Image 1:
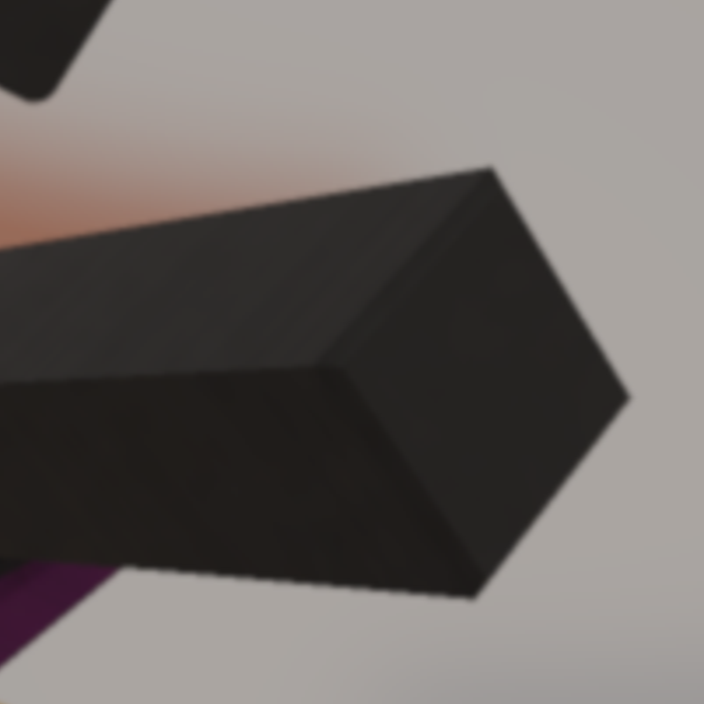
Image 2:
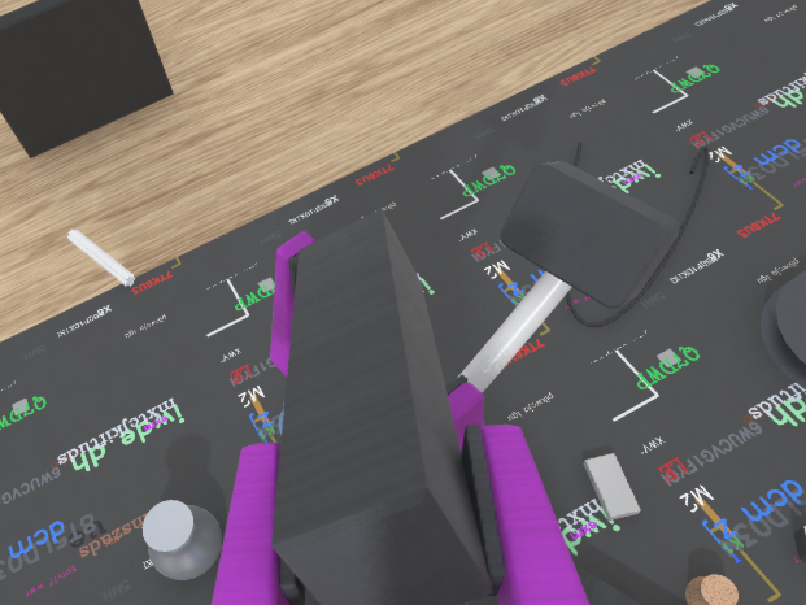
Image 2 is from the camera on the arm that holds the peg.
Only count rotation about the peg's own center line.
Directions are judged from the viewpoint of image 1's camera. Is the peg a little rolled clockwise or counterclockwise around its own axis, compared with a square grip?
Clockwise

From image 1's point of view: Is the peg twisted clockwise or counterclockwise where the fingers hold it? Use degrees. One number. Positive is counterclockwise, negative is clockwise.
-22

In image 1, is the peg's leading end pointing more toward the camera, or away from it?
Toward

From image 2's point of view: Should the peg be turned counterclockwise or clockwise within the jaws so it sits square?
Clockwise
